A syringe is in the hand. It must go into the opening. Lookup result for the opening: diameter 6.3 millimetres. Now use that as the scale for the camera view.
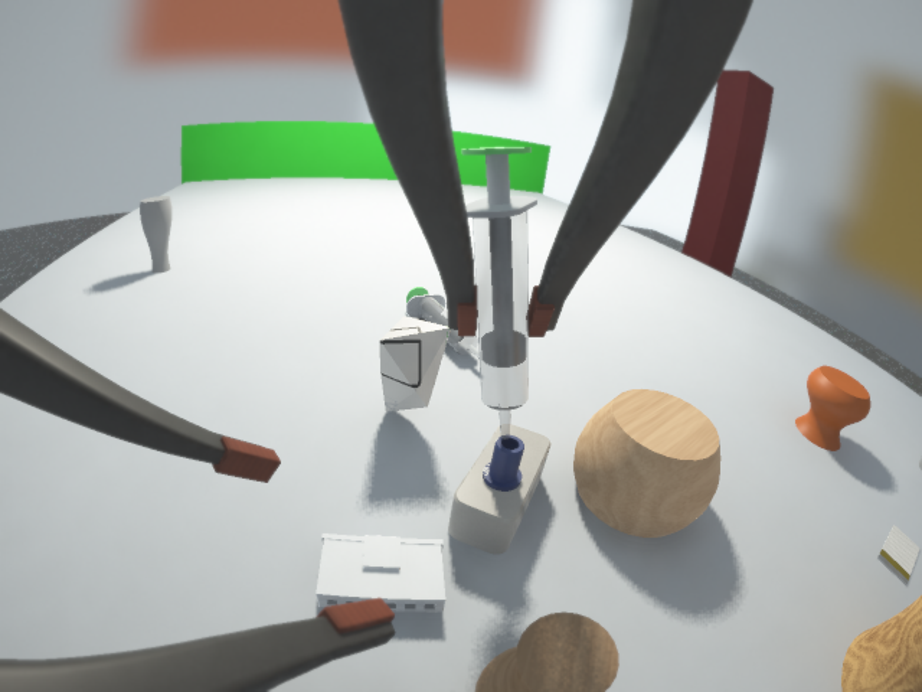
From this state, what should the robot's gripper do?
Swing the syringe's back end 10.7 deg right, pivoting on its tip. Move the syringe 2.3 mm right and 2.6 mm to the near side. Then push it straight in.
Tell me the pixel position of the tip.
[505, 436]
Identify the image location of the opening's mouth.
[510, 443]
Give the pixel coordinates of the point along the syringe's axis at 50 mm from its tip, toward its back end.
[502, 298]
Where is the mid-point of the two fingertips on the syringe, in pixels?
[501, 326]
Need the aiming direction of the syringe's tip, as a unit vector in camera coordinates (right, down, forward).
[0.06, 0.89, 0.45]
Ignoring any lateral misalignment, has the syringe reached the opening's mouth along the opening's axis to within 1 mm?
yes
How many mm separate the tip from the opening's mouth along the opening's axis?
0.5 mm
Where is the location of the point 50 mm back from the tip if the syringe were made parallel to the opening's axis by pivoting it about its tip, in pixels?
[535, 300]
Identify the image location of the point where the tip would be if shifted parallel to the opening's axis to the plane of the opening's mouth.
[504, 437]
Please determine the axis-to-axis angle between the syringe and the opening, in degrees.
10.8 deg
